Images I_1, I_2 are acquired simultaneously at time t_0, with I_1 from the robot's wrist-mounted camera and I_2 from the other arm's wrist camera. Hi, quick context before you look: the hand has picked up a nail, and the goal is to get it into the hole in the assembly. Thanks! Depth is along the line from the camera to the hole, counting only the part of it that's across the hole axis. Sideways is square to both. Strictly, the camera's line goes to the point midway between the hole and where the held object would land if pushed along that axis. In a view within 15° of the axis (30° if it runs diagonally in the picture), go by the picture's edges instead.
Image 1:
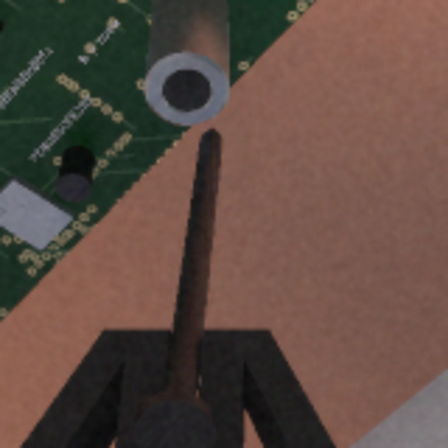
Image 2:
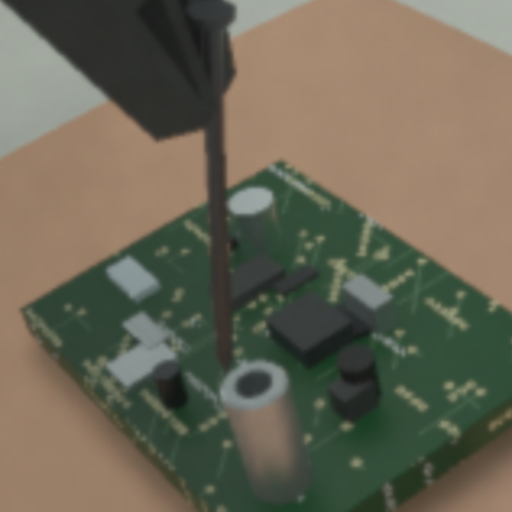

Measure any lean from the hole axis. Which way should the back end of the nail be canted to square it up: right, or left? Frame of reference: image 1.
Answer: It should be canted right.

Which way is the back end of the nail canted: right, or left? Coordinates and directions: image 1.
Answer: It's canted left.

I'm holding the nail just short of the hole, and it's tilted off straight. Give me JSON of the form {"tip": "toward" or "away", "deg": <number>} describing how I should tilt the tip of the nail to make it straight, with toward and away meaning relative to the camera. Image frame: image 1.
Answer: {"tip": "toward", "deg": 10}

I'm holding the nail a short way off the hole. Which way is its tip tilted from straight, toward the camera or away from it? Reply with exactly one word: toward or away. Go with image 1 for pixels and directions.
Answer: away

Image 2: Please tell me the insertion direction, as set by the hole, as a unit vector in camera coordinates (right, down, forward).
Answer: [0.08, 0.69, 0.72]

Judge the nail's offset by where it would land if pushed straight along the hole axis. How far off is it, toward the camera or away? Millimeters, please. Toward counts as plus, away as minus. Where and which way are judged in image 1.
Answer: -1.7 mm

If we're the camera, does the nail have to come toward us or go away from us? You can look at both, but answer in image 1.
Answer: toward us

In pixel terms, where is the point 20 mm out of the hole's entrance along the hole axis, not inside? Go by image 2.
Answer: (214, 249)

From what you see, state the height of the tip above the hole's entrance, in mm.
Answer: 3.7

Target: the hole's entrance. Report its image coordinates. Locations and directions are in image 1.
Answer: (187, 91)

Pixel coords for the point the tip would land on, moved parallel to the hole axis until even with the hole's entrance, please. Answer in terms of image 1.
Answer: (213, 107)

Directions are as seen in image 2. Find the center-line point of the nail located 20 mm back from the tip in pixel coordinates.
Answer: (218, 234)

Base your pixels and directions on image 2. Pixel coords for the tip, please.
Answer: (226, 374)

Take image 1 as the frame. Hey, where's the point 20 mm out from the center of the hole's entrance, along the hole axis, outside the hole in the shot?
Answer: (181, 218)

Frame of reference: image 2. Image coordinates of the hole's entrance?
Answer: (253, 383)

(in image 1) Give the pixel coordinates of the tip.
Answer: (212, 128)

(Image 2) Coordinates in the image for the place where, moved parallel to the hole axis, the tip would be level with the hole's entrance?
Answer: (233, 397)
